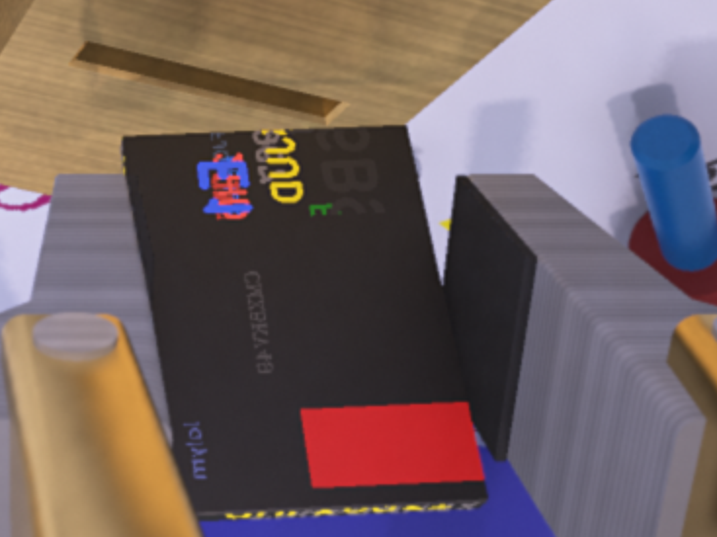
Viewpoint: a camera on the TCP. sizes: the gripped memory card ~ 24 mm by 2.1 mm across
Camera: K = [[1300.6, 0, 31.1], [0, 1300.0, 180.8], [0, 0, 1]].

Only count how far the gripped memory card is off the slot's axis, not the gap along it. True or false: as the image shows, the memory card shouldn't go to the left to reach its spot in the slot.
False
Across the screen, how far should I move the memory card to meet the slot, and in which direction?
3.8 mm to the left
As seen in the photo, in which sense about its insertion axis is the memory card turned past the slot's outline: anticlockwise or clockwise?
anticlockwise
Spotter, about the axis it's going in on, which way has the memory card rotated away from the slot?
Counterclockwise
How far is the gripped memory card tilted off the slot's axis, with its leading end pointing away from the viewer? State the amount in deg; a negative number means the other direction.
-2
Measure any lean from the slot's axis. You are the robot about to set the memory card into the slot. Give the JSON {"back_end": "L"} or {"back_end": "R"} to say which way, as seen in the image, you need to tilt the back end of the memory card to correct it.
{"back_end": "L"}
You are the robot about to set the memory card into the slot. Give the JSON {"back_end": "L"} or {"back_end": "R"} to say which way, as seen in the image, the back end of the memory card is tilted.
{"back_end": "R"}
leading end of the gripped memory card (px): [262, 135]
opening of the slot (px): [212, 85]
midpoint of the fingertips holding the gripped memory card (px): [288, 267]
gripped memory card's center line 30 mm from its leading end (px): [316, 485]
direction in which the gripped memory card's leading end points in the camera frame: [-0.05, -0.87, 0.49]
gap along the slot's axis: 5.7 mm
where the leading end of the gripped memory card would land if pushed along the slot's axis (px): [256, 79]
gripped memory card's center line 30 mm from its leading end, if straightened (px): [299, 483]
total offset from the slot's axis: 3.8 mm
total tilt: 3°
